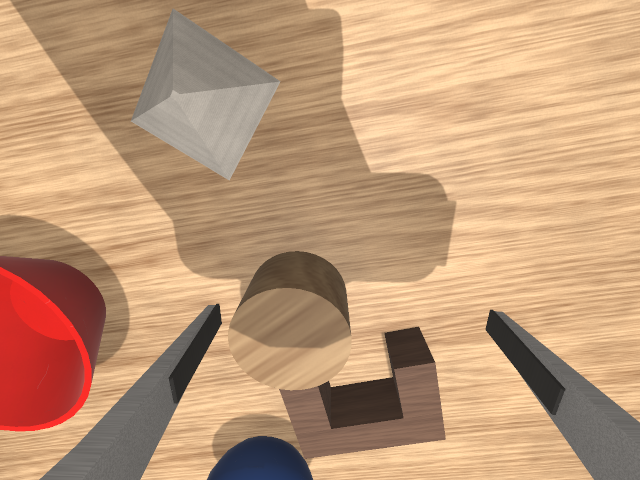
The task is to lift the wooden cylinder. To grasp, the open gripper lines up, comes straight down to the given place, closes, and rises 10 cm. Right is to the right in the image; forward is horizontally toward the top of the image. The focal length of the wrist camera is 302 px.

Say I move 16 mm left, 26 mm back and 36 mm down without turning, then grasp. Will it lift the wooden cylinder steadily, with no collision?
Yes.
